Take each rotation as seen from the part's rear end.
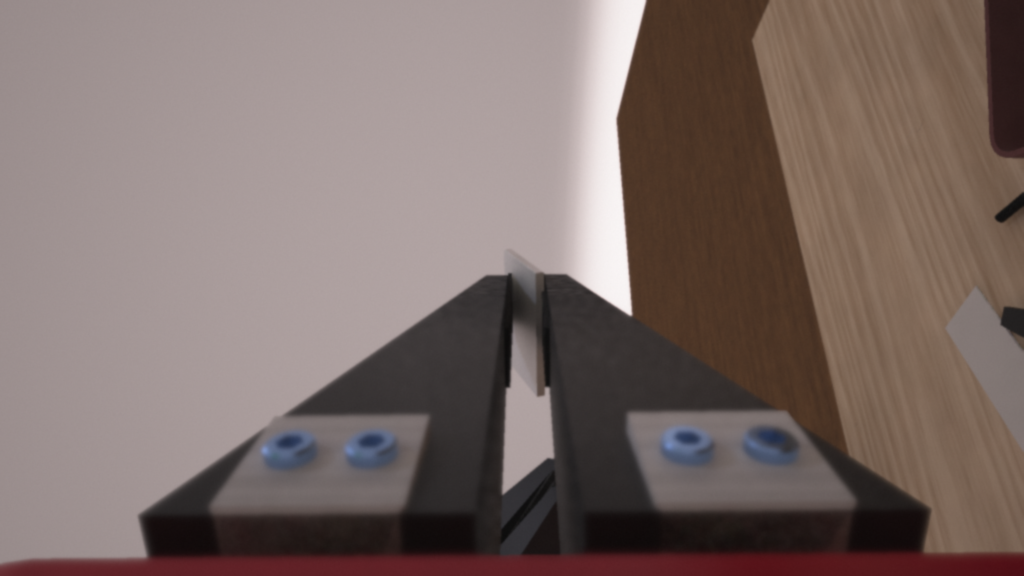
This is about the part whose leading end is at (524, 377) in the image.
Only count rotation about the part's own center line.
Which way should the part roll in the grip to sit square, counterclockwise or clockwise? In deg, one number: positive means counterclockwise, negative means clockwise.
-19.4
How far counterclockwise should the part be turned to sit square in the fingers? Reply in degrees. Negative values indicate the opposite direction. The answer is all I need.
-19.4
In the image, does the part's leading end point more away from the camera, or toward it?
Away
